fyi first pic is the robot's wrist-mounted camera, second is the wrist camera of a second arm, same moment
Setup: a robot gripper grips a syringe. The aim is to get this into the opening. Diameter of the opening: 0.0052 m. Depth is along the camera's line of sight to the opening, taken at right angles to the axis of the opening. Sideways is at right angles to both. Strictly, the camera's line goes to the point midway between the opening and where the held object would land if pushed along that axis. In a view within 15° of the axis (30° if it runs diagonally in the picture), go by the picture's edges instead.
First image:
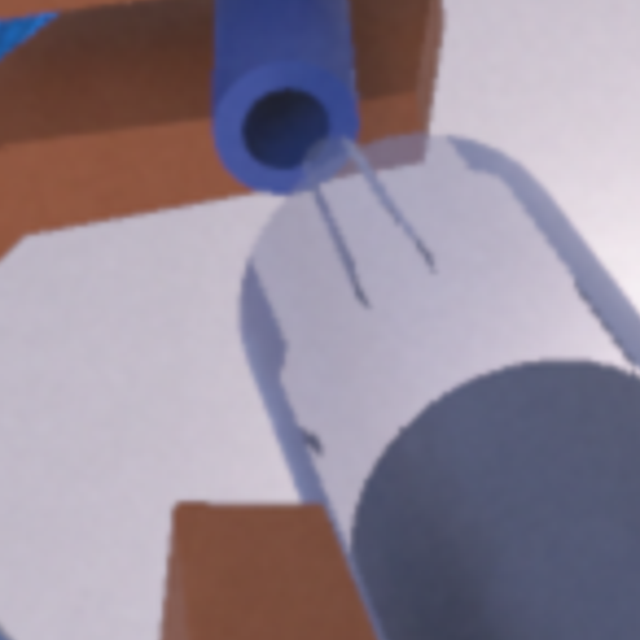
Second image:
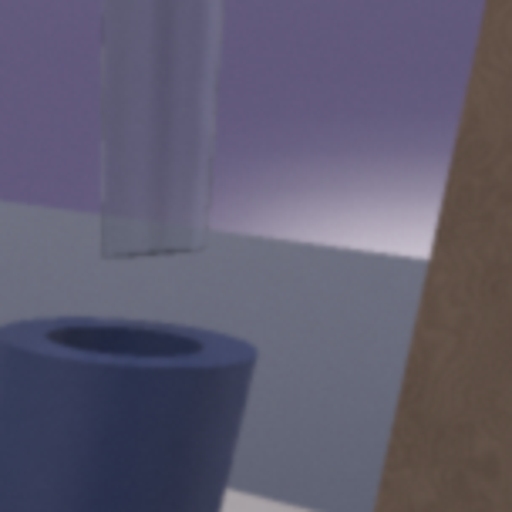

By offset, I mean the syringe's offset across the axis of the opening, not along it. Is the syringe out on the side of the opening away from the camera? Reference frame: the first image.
Yes
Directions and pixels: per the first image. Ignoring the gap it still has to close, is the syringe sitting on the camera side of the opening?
No
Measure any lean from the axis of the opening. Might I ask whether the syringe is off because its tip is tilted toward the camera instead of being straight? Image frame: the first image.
No
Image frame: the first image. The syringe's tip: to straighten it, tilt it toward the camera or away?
Toward, by 6.5°.
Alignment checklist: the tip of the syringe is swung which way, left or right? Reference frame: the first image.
left
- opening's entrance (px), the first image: (285, 129)
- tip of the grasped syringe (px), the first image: (332, 164)
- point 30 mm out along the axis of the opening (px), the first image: (296, 389)
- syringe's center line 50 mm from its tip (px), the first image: (544, 549)
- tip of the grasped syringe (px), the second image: (152, 253)
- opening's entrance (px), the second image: (123, 340)
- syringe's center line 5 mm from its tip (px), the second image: (158, 104)
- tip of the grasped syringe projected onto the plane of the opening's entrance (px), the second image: (137, 326)
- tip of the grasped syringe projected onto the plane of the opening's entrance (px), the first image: (330, 145)
